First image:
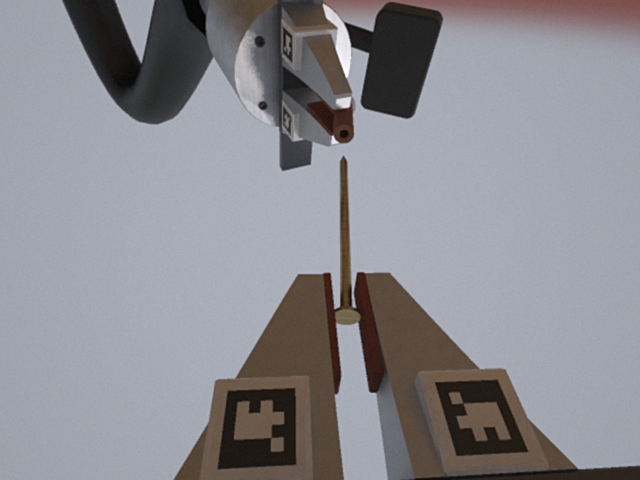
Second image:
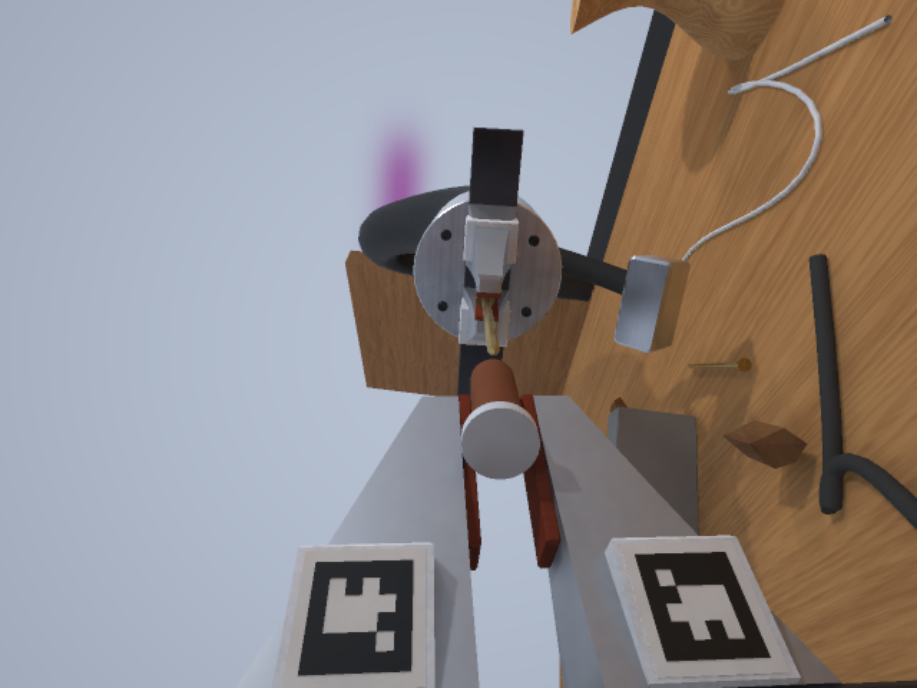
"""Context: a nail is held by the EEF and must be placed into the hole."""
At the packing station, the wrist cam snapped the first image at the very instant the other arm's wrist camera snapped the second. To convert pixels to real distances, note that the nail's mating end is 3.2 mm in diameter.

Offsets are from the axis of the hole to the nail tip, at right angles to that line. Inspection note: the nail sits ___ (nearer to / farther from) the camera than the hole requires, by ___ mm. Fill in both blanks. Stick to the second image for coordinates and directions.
Farther from, 1 mm
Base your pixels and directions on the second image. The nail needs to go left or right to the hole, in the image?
Left
